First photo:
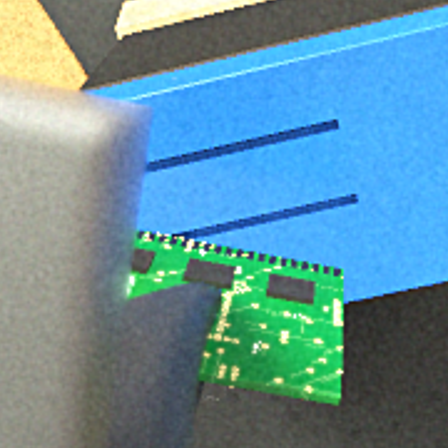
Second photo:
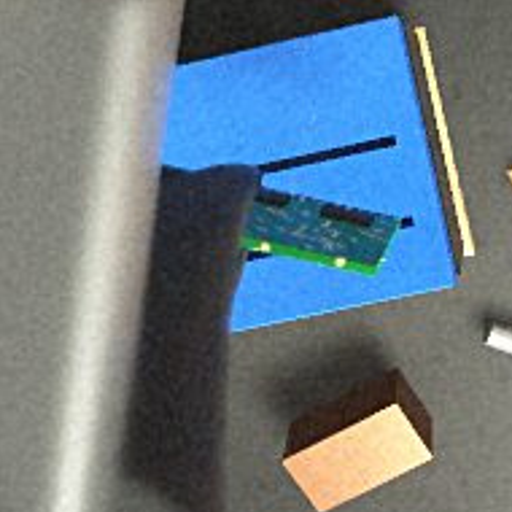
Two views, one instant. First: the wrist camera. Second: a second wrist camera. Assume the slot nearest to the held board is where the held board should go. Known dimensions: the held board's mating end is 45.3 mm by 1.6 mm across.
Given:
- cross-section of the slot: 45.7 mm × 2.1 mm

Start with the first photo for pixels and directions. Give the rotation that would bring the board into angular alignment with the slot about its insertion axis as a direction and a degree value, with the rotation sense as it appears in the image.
anticlockwise 25 deg
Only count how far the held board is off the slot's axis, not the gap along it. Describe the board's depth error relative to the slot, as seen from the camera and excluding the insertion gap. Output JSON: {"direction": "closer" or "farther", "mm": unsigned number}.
{"direction": "closer", "mm": 2.8}
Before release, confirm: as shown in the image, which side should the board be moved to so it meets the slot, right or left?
Right
